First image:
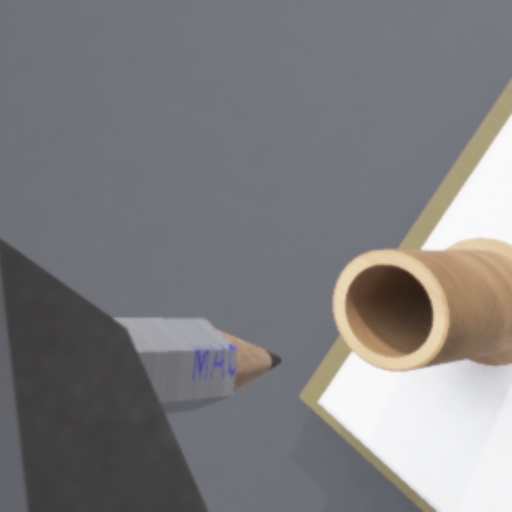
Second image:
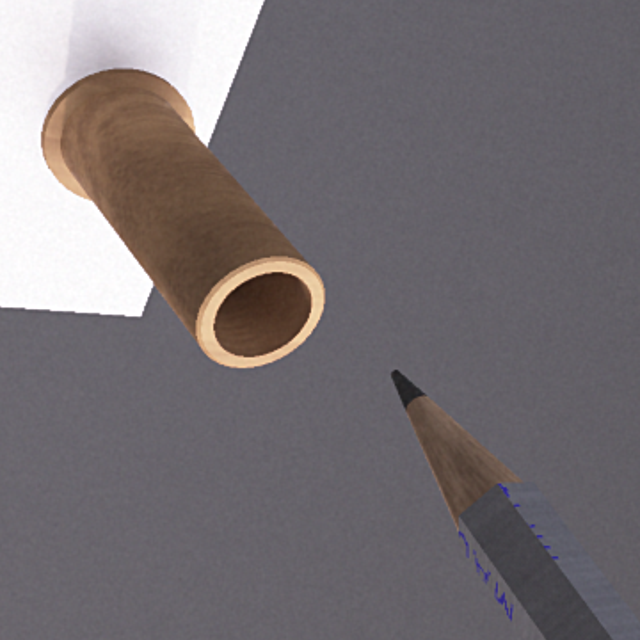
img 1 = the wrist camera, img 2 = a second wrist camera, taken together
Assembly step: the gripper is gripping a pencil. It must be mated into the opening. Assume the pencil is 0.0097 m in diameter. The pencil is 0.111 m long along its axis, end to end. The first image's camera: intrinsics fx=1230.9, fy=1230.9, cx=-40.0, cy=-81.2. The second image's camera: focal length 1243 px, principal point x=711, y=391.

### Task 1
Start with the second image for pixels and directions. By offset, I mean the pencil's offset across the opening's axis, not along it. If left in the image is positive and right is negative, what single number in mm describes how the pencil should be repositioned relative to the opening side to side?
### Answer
+7.0 mm
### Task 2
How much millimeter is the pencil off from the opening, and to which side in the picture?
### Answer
7.0 mm to the right
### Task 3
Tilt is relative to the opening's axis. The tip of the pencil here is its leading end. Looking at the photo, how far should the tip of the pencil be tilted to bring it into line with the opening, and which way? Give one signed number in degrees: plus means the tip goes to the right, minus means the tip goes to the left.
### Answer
-4°
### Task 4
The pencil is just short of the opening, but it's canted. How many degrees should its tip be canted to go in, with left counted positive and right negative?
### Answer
+4°
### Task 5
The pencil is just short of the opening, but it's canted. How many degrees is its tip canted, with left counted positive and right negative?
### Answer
-4°
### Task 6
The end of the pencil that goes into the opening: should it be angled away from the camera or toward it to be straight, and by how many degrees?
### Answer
Away from the camera, 2°
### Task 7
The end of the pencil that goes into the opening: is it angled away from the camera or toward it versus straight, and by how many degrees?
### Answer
Toward the camera, 2°
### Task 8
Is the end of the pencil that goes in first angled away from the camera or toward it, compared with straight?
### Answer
toward
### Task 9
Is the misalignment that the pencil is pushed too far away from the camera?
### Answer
No
